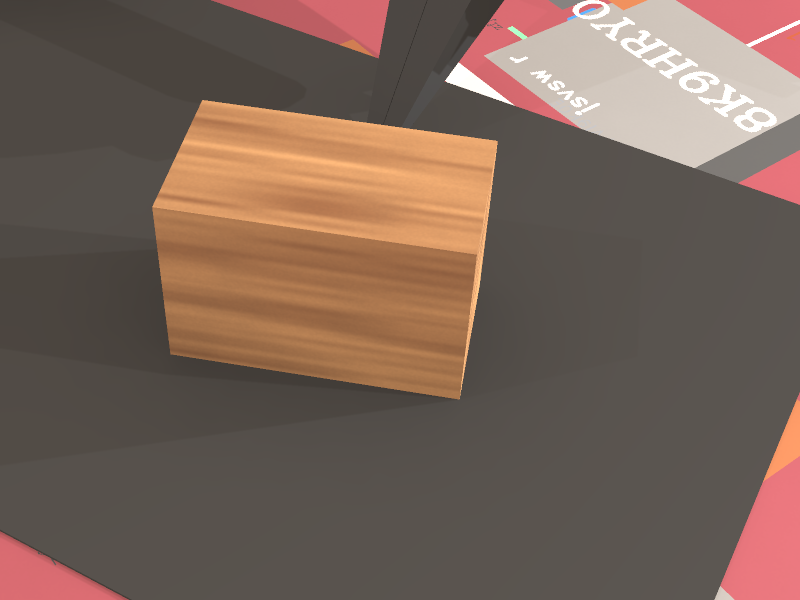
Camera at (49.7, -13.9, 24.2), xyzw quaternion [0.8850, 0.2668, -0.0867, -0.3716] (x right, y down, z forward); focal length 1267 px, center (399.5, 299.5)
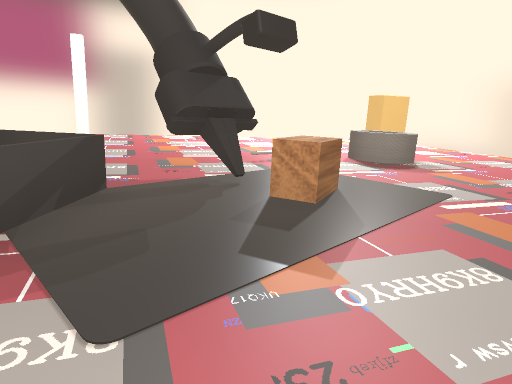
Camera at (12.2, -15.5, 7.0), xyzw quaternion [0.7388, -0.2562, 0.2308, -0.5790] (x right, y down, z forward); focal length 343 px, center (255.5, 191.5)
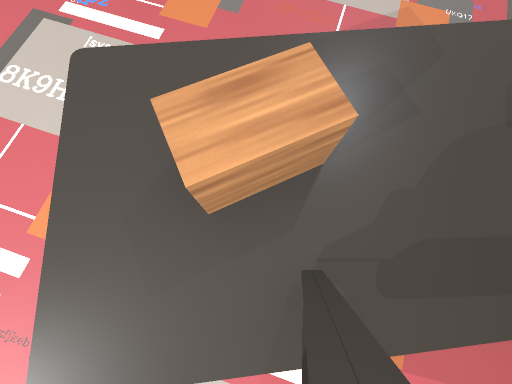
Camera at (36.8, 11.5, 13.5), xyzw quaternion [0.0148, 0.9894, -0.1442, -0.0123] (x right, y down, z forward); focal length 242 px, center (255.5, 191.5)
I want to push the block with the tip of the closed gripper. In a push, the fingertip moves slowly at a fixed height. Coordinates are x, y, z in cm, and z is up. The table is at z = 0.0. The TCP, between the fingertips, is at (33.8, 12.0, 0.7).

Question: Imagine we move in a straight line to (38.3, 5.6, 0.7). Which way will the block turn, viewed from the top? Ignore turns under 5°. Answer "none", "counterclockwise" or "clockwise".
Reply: clockwise

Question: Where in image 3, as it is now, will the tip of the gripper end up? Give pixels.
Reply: (221, 157)

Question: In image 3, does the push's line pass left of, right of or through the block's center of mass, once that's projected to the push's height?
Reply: Left of it
